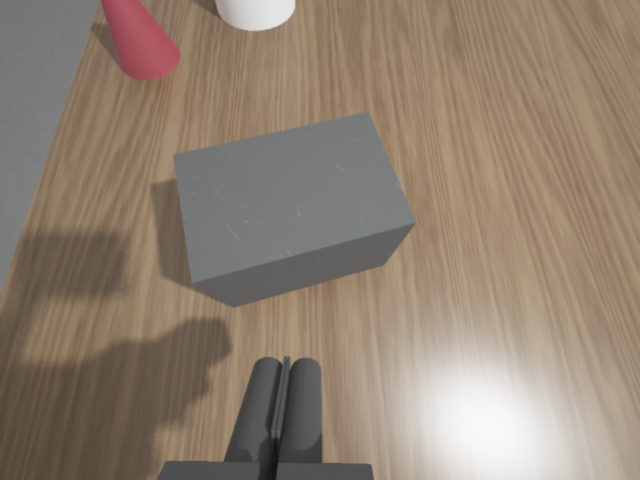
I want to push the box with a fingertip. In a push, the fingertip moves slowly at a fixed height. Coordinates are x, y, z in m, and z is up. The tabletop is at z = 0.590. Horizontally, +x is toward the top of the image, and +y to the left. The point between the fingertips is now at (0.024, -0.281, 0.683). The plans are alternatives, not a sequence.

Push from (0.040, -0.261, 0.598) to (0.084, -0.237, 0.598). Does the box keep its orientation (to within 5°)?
No.

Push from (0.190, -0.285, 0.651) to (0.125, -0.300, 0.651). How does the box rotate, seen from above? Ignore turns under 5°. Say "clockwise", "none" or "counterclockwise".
clockwise

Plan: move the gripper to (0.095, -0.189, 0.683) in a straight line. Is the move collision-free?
Yes.
